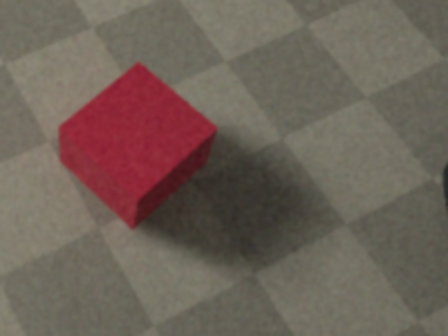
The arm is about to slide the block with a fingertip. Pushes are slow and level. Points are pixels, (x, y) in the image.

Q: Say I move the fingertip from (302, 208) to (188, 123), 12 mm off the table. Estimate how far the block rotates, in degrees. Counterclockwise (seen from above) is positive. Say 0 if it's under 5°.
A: 35
